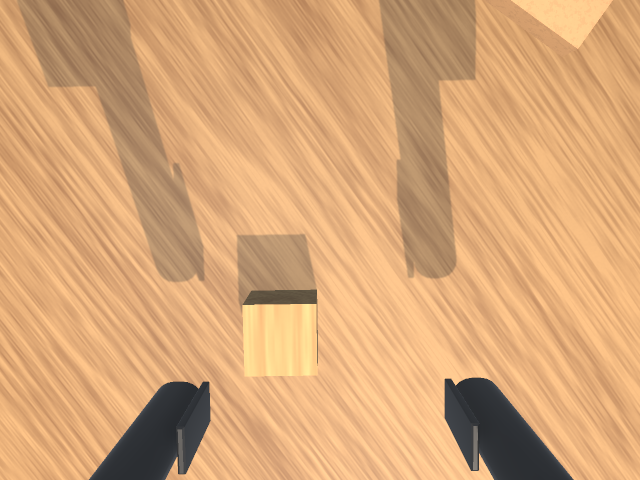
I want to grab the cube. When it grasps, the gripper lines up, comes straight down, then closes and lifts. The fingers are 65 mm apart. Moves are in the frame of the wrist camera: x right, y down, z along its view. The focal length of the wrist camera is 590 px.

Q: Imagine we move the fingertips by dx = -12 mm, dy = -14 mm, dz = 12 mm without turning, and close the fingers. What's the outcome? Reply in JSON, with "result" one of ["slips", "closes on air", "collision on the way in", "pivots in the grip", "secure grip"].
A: {"result": "closes on air"}

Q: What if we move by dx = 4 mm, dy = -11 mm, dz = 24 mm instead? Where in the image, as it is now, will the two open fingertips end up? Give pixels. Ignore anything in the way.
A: [237, 345] and [441, 342]
